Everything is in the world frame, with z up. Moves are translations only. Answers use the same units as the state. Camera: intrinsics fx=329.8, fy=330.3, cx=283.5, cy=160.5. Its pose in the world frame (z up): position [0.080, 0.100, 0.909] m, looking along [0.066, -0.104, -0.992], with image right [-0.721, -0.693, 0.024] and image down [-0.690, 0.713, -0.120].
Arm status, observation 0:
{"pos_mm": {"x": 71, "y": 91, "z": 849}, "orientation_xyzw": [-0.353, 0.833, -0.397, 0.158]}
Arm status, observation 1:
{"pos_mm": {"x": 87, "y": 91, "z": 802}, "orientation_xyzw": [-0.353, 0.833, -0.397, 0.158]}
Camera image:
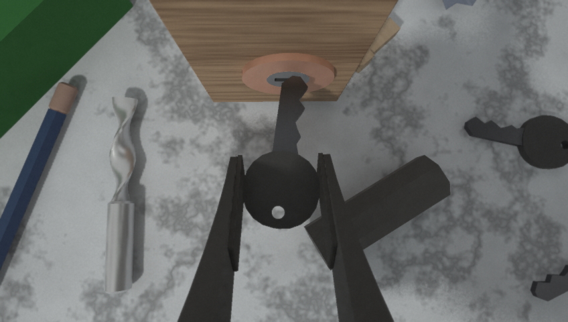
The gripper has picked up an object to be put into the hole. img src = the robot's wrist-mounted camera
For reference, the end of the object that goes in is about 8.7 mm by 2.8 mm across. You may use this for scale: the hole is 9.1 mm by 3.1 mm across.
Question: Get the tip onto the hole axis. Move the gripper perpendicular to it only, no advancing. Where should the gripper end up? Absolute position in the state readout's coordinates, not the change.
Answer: {"x": 89, "y": 93, "z": 796}
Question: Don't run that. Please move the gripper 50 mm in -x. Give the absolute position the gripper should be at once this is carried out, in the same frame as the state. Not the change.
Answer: {"x": 37, "y": 91, "z": 802}
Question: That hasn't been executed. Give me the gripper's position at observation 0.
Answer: {"x": 71, "y": 91, "z": 849}
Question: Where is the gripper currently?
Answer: {"x": 87, "y": 91, "z": 802}
